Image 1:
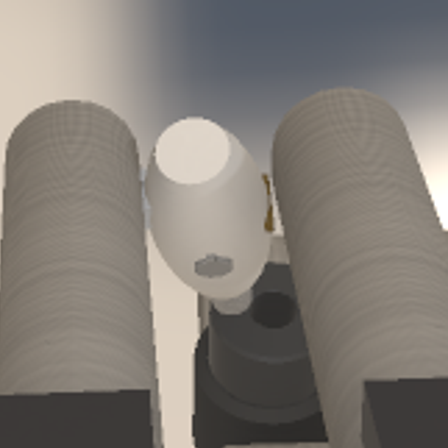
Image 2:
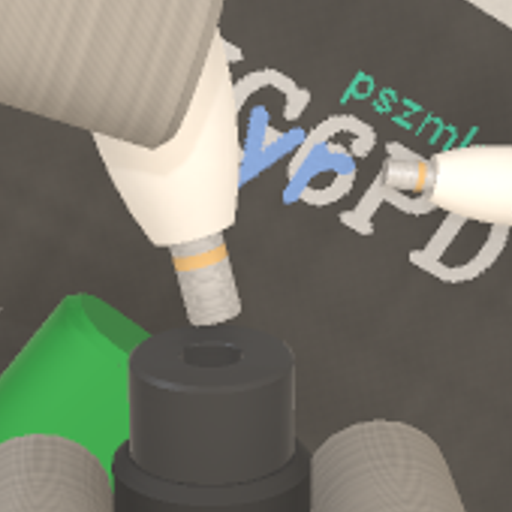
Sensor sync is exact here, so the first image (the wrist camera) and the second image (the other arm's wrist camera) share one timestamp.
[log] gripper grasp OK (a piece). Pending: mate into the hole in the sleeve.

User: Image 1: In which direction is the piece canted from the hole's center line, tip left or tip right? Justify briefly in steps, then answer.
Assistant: Tip at (232, 297)
30 mm back along its center line: (195, 162)
If it were straight, that would be at (241, 92)
The difference has a component of 41.0 px left
At about 11.25 px/mm, that's 41.0 / 11.25 = 3.6 mm
Its tail end leans asin(3.6 / 30) = 7° that way, so its tip points right
So: Right
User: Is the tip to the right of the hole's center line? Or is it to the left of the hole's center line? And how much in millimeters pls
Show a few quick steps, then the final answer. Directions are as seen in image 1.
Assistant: Tip at (232, 297), hole at (273, 309)
Gap along the axis ≈ 1.4 mm
Pushed straight in, it lands at (231, 305)
Its miss has a component of 41.6 px left
Scale that way ≈ 9.72 px/mm
Offset = 41.6 / 9.72 = 4.3 mm
So: 4.3 mm left
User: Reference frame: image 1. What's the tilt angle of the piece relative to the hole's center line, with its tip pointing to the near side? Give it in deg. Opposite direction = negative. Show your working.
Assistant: If it were straight, the piece would be seen about 38° from end-on
It's seen about 24° from end-on
Its tail end leans 38 - 24 = 14° to the near side, so its tip points to the far side
So: -14
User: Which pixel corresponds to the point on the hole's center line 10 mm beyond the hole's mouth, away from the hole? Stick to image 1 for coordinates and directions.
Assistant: (277, 247)
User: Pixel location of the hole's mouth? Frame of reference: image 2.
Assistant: (211, 354)
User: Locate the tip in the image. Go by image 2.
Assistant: (215, 317)
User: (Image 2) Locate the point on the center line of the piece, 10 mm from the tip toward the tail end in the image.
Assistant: (184, 196)
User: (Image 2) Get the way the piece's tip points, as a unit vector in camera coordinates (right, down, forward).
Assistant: [0.27, 0.90, 0.35]
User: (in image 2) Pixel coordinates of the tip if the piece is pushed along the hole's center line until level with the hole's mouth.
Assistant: (216, 333)
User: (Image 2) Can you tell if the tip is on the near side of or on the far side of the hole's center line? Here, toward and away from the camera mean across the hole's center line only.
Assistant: Far side
